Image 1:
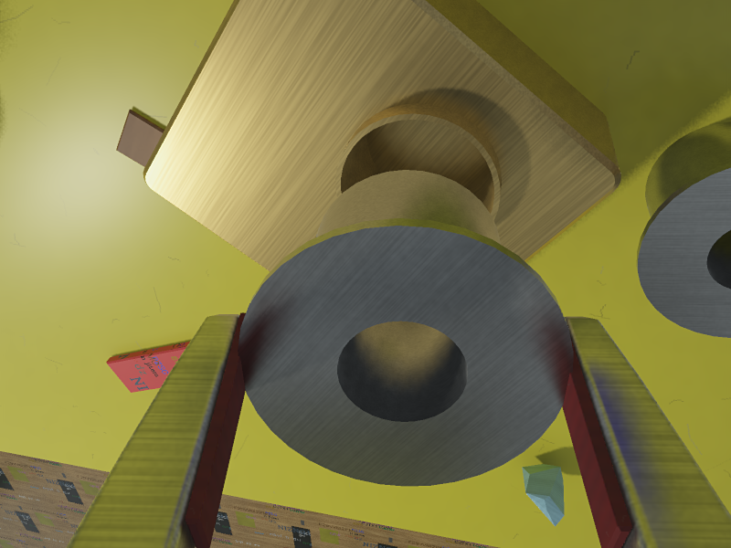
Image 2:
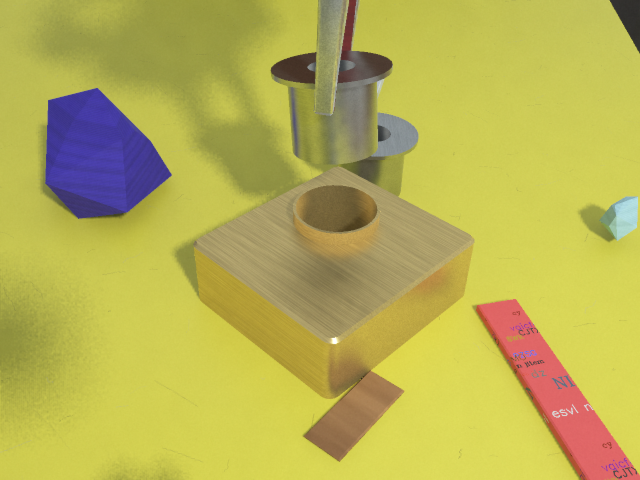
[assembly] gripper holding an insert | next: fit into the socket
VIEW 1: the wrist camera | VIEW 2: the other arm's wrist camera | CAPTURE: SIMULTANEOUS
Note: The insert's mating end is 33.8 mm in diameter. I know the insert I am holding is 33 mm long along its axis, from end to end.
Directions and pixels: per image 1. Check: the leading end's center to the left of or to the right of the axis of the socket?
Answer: right

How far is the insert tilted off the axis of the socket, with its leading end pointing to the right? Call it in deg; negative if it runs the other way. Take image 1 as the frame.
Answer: -6

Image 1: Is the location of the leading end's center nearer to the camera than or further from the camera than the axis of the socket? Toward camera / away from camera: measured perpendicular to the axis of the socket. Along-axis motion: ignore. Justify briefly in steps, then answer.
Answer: Image 1: leading end at (406, 256), socket at (415, 193)
Image 2: leading end at (335, 147), socket at (336, 207)
Let g be the gap along the axis, d the offset away from image 1's camera, and s the offset to the right in image 1
s ≈ 1.9 mm
In image 1 it looks 11.5 mm out along the axis: 0.5 g + 0.87 d - 0.01 s = 11.5
In image 2 it looks 23.6 mm out along the axis: 0.82 g - 0.17 d + 0.54 s = 23.6
Solving: g = 27.1 mm, d = -2.3 mm
=> nearer

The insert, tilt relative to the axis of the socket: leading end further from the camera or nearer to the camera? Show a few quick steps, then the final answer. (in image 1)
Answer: Leading end at (406, 256)
30 mm back along its center line: (402, 361)
If it were straight, that would be at (373, 373)
The difference has a component of 17.5 px nearer to the camera
At about 4.89 px/mm, that's 17.5 / 4.89 = 3.6 mm
Its rear end leans asin(3.6 / 30) = 7° that way, so its leading end points further from the camera
=> further
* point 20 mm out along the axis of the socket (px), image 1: (400, 242)
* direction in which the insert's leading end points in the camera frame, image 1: [0.08, -0.52, 0.85]
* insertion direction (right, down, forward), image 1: [0.21, -0.58, 0.78]
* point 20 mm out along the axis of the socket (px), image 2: (338, 166)
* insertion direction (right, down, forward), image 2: [-0.02, 0.80, 0.61]
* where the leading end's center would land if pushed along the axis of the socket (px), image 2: (333, 203)
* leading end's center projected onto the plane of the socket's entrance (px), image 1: (426, 187)

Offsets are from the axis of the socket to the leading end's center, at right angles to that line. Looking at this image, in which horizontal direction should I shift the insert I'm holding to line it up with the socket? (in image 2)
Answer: To the right.

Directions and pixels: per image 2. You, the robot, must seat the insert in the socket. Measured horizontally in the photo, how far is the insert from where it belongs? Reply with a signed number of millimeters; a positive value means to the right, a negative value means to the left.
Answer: -1.5 mm
